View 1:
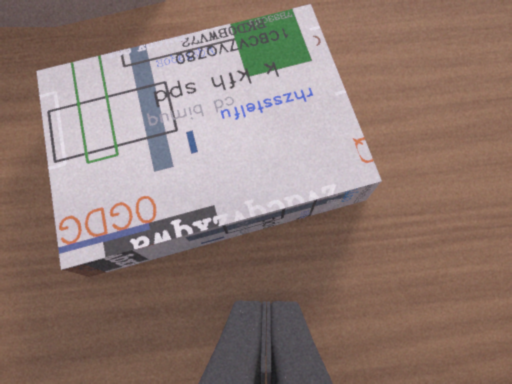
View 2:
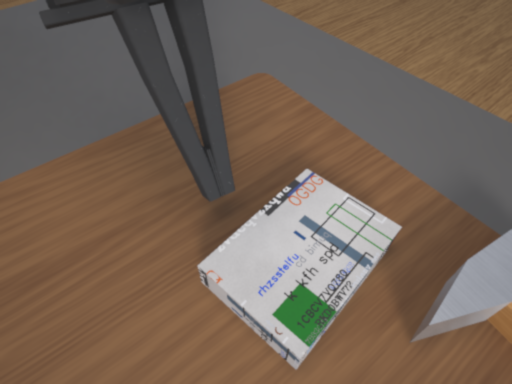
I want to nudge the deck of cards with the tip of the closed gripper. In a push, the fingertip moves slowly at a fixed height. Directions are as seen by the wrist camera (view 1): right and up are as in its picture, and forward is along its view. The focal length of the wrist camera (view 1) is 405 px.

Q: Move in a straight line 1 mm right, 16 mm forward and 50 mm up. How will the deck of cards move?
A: It slides, and turns counterclockwise by about 20° (seen from above).
